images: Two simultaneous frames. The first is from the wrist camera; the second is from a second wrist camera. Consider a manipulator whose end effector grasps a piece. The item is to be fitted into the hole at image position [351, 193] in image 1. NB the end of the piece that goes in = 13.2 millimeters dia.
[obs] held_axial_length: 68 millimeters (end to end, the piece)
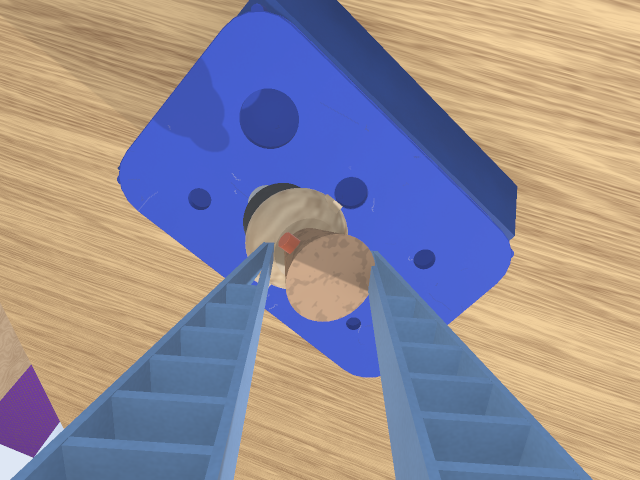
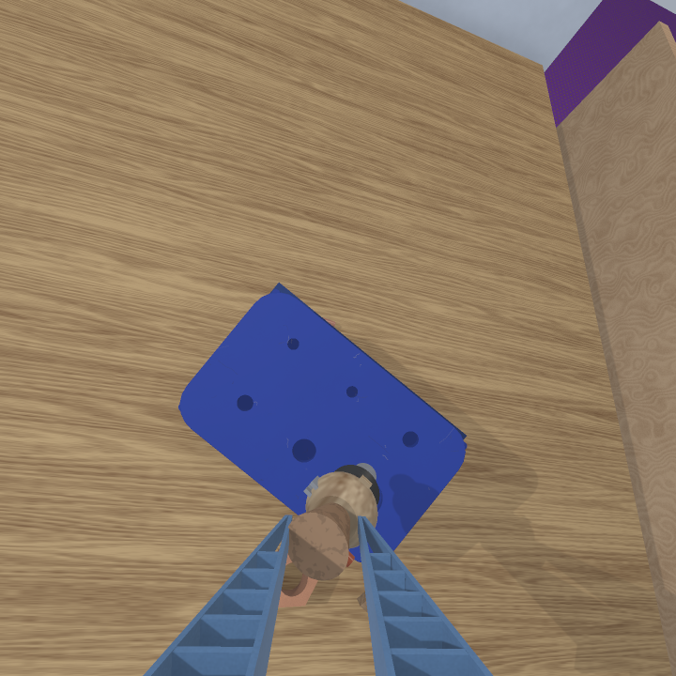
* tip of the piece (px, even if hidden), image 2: [364, 474]
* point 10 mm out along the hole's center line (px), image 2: [302, 456]
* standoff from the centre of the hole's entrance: 30 mm

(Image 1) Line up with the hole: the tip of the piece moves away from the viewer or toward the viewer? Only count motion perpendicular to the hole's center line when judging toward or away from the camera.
away

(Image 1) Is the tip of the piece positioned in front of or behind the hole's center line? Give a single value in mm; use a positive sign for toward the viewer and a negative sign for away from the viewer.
4
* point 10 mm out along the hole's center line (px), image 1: [352, 200]
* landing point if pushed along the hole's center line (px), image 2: [360, 457]
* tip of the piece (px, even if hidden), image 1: [265, 201]

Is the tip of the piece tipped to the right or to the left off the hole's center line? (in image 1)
left

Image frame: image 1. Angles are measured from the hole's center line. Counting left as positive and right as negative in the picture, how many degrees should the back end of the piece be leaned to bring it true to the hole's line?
20.0°

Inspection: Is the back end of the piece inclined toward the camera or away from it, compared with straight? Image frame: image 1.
The back end is inclined 2.0° toward the camera.

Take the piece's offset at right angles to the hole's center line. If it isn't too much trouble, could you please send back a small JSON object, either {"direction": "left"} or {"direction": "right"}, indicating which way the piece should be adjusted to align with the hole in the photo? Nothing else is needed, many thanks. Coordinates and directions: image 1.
{"direction": "right"}

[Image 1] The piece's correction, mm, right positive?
34 mm
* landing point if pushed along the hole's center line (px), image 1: [272, 179]
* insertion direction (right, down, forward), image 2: [-0.02, 0.01, 1.00]
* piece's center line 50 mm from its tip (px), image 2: [333, 521]
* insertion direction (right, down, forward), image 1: [0.00, -0.39, 0.92]
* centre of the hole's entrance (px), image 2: [304, 450]
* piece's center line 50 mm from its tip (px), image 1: [308, 252]

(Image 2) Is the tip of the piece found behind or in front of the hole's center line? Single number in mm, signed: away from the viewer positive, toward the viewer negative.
5

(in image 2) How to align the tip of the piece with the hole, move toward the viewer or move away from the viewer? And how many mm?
toward, 5 mm

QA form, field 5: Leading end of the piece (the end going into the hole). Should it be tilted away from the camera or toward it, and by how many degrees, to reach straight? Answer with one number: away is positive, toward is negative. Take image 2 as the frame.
1.7°

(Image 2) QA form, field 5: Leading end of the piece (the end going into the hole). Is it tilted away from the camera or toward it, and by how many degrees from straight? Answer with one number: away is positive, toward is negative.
-1.7°
